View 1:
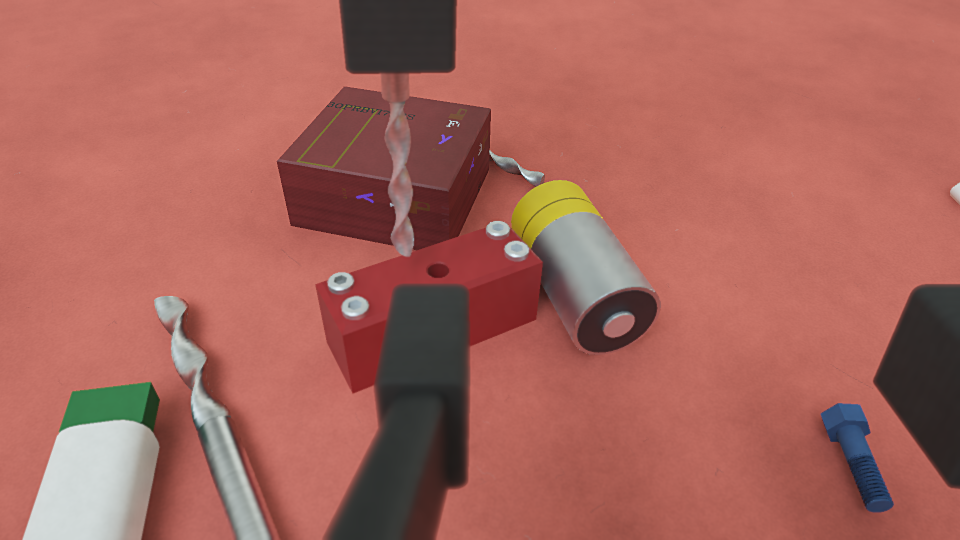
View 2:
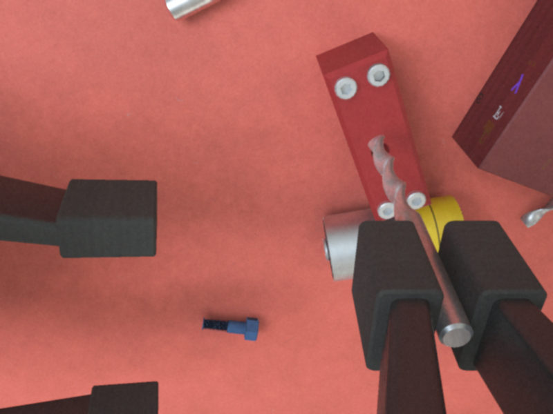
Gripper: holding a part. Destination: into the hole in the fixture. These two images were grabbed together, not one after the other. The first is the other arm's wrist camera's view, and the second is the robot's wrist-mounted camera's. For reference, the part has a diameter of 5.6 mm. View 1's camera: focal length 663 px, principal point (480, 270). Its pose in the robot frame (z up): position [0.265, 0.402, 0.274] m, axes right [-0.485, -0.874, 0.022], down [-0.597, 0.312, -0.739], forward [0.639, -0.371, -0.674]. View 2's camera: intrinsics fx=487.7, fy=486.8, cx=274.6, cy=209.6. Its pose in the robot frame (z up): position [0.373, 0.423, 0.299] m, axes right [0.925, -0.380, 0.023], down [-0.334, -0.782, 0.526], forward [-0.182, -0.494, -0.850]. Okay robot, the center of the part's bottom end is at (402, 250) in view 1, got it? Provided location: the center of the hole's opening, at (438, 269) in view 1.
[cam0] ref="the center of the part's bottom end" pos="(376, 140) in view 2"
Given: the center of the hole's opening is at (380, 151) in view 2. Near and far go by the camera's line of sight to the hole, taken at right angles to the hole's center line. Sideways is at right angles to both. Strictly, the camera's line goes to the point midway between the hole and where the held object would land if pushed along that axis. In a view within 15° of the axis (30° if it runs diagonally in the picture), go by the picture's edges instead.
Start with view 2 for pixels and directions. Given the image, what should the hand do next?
Shift the part 10 mm away from the camera. Then slide it straight in.
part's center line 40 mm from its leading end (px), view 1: (396, 105)
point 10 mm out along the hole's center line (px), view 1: (437, 240)
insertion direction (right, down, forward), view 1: [-0.02, 0.74, 0.67]
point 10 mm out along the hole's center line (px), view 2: (387, 165)
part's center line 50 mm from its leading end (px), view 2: (418, 242)
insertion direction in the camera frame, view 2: [-0.02, -0.53, 0.85]
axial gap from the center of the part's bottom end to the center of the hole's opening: 11 mm
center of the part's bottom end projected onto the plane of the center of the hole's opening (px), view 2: (368, 126)
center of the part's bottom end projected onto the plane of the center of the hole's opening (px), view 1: (405, 283)
